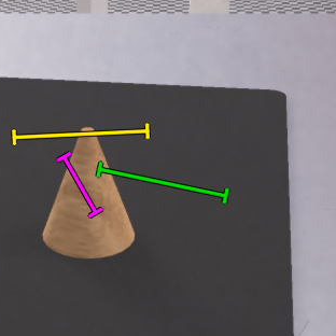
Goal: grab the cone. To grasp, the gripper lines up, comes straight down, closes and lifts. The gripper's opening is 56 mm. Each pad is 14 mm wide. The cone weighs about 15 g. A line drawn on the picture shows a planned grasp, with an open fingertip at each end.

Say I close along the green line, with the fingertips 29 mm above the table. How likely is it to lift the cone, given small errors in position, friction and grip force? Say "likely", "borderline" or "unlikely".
unlikely
